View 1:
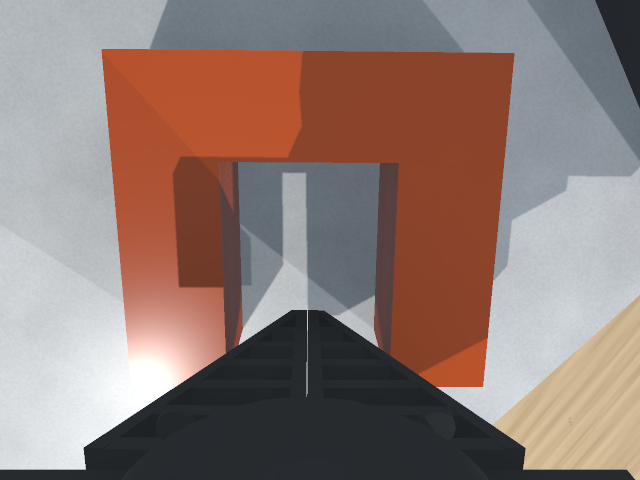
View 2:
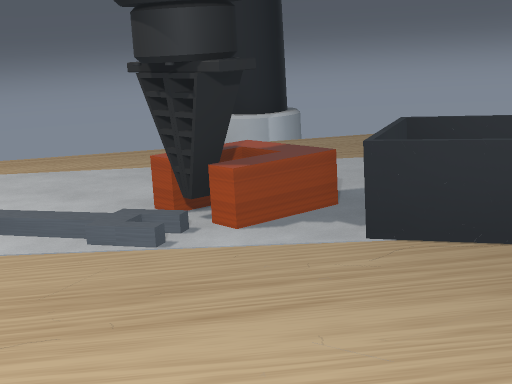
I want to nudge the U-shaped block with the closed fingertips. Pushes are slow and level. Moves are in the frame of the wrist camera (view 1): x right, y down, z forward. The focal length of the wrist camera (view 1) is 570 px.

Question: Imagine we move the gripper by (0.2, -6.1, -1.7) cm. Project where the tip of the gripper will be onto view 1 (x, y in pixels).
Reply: (313, 93)

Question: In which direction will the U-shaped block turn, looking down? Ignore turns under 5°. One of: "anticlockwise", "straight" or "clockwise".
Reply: straight
